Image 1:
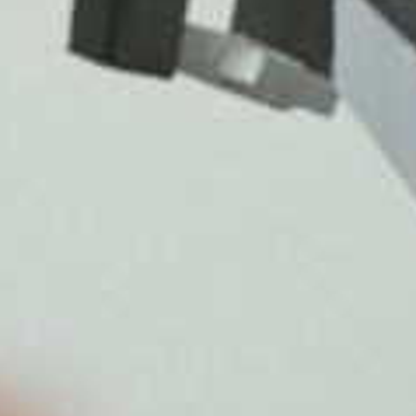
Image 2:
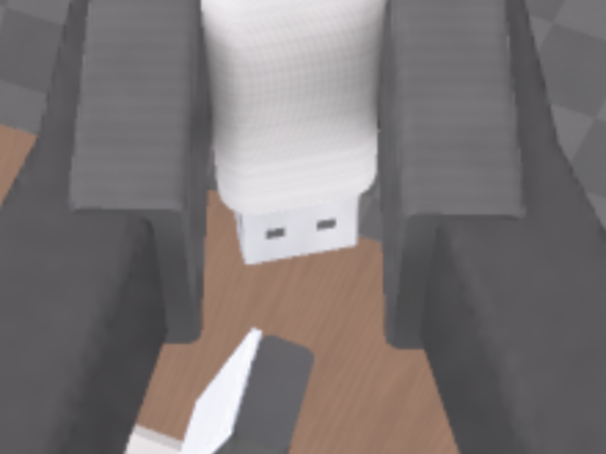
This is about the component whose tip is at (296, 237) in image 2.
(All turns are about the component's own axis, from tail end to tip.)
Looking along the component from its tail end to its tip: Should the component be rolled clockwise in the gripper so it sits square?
Yes
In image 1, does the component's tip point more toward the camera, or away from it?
Toward
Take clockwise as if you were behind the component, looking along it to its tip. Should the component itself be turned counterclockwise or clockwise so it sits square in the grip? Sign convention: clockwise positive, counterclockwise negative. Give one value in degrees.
12
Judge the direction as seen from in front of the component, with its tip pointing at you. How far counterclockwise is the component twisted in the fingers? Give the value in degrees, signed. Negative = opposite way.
-12
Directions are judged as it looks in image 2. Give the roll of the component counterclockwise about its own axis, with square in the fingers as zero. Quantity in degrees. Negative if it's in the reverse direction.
12
